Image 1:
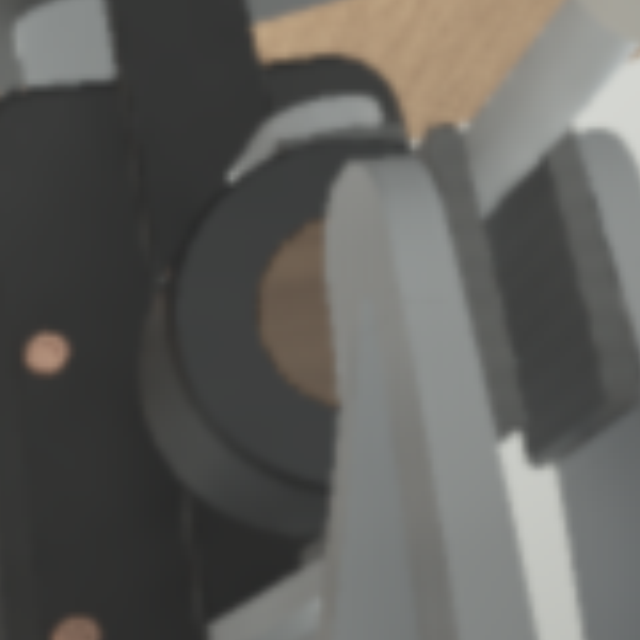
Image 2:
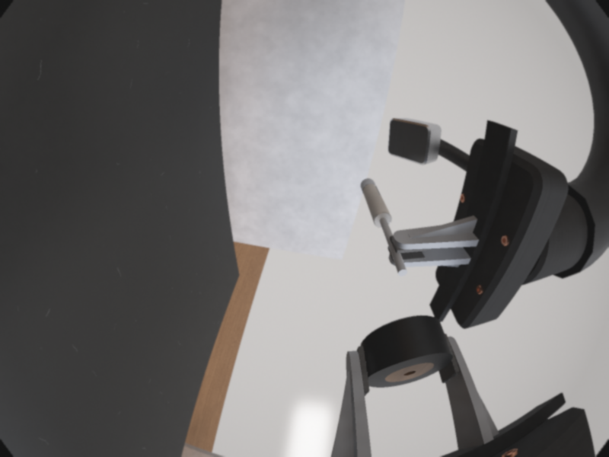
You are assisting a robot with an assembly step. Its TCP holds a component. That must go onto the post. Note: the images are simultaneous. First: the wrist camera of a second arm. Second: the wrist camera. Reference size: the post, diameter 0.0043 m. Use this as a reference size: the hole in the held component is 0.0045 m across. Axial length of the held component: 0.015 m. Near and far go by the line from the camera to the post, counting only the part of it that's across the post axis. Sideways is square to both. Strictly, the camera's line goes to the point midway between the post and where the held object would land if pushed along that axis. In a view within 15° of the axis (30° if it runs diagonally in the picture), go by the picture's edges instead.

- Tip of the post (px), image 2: (402, 272)
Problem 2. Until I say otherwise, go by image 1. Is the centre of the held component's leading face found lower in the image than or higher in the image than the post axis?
Higher
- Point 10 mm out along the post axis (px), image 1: (340, 318)
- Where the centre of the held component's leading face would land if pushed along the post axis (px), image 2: (388, 285)
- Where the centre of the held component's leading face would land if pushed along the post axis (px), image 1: (482, 186)
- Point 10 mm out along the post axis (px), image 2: (408, 289)
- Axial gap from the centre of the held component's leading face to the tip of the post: 27.7 mm
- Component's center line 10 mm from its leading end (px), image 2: (406, 360)
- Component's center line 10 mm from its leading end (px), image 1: (336, 346)
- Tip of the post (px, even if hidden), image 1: (383, 274)
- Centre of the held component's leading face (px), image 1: (366, 308)
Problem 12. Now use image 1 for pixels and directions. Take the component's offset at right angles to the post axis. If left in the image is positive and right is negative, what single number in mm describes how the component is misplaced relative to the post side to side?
-8.0 mm
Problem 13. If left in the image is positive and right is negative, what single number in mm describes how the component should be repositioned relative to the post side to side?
+8.0 mm
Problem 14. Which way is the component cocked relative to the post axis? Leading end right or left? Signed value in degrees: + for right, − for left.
-1
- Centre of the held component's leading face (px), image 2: (400, 337)
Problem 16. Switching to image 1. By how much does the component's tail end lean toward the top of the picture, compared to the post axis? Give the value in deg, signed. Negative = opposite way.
-3
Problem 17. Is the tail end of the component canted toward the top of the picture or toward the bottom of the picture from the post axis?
Down
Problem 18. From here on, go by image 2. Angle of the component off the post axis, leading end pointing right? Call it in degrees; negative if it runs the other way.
-2
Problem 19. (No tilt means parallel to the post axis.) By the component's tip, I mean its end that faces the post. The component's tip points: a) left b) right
a
